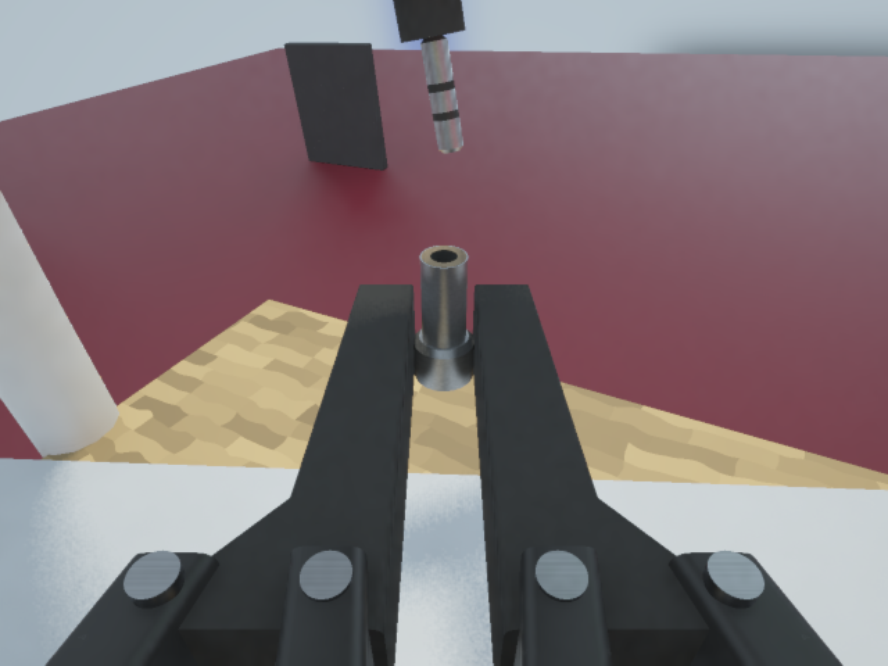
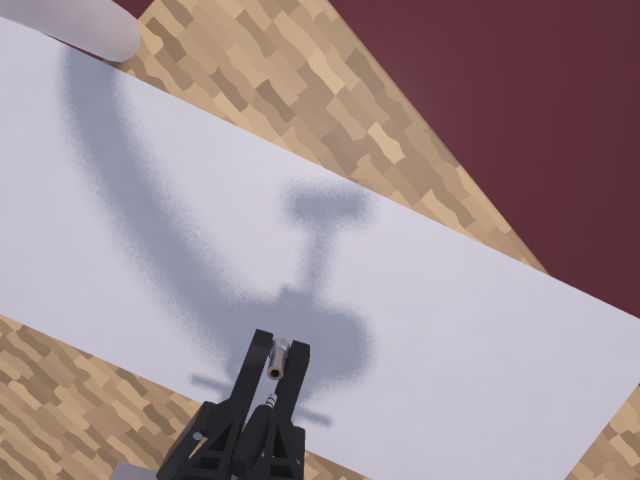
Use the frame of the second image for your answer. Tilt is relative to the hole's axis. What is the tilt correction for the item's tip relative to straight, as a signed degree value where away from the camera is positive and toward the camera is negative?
-10°
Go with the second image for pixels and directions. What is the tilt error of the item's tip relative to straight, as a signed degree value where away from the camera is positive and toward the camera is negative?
+10°
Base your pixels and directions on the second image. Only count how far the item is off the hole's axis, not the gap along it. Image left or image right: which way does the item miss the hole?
Image right
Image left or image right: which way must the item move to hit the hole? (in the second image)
Image left
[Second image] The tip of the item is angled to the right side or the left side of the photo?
It is angled to the right side.
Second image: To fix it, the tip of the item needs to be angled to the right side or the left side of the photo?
It needs to be angled to the left side.
